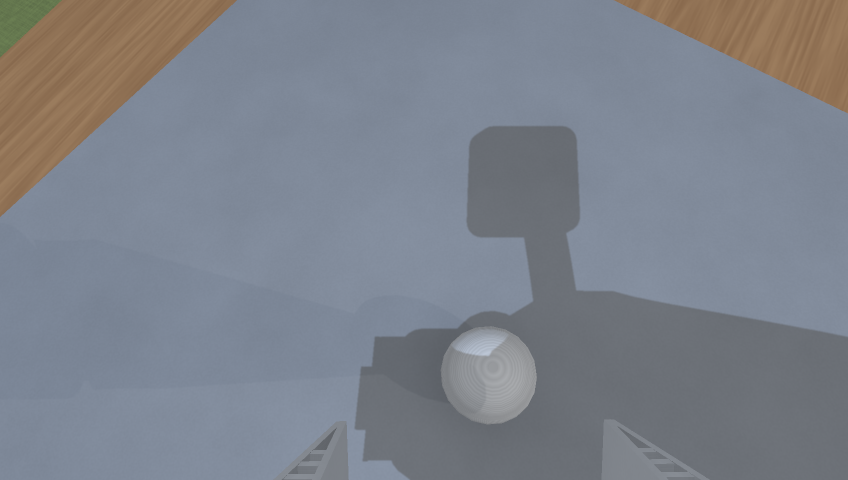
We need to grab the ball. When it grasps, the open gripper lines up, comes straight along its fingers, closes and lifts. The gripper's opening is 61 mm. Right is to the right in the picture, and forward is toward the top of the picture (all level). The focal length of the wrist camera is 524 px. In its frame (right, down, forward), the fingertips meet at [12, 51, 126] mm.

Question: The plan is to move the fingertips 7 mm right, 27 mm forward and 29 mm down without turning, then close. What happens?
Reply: It's held firmly, and lifts cleanly.

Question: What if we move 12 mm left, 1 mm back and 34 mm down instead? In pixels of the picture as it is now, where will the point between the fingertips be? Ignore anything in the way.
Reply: [425, 454]

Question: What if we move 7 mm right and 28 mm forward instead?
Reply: [499, 334]

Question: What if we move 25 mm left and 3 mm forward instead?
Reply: [372, 438]

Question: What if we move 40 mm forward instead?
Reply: [469, 288]

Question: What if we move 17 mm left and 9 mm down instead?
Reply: [405, 450]

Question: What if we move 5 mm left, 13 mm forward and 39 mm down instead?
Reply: [448, 404]

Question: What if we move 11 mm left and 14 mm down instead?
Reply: [431, 450]
